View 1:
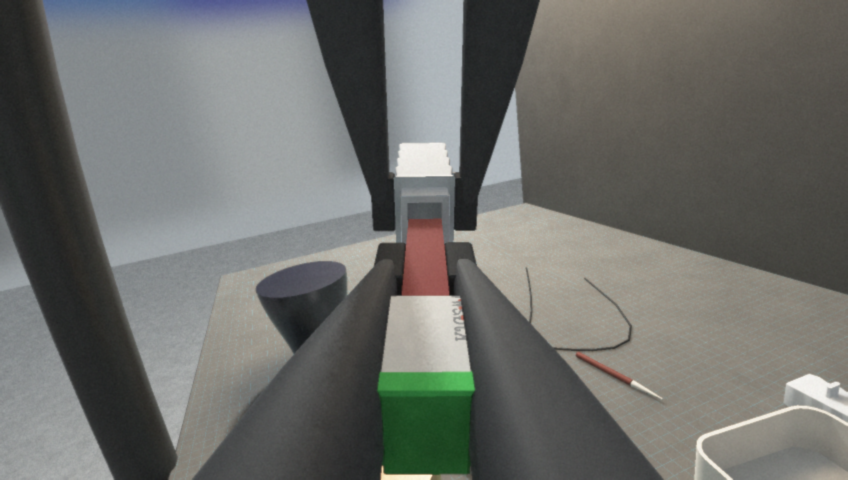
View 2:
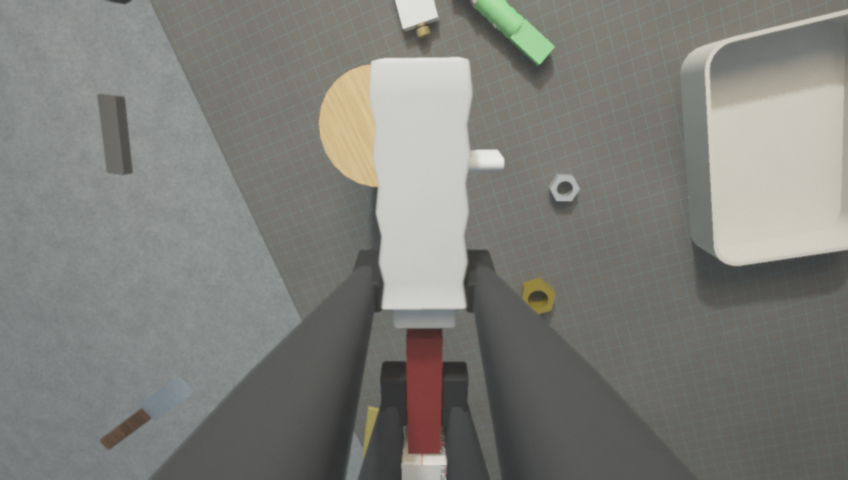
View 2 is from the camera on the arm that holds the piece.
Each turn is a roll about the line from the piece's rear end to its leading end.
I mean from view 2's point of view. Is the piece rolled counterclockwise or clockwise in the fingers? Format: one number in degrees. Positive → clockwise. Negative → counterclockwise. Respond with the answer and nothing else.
0
